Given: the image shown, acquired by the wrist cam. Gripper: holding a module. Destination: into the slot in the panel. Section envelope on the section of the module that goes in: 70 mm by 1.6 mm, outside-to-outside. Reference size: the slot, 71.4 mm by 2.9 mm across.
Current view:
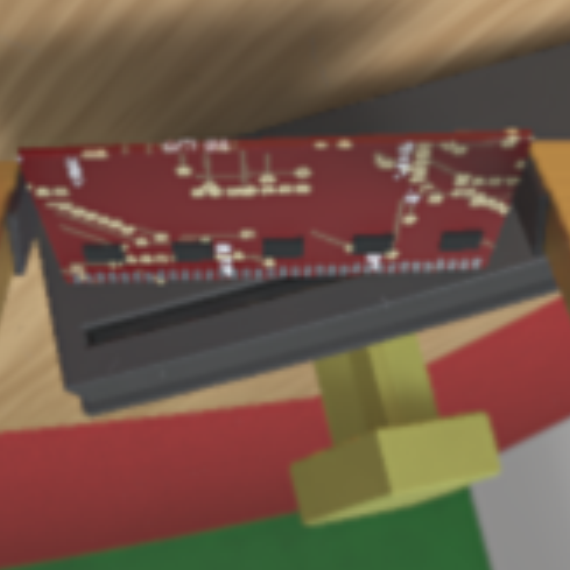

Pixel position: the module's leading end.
[276, 272]
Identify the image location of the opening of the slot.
[281, 284]
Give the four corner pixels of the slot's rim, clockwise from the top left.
[84, 328], [478, 220], [483, 236], [87, 344]
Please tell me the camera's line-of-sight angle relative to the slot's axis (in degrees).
16°
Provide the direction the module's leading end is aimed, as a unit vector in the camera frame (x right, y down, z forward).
[0.01, 0.49, 0.87]
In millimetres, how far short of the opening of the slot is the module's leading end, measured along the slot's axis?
7.3 mm
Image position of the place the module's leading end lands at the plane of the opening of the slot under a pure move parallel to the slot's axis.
[283, 282]
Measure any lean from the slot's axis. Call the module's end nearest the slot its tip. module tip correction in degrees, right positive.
8
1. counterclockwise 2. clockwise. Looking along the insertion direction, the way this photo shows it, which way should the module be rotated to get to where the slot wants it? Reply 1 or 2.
1
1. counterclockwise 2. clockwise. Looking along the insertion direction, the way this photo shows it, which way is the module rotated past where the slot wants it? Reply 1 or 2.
2
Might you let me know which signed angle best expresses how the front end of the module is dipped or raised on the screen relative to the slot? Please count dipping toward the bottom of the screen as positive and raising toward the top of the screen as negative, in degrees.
+9°
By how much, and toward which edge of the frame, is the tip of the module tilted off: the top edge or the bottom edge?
9° toward the bottom edge
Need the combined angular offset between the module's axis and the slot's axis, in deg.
13°
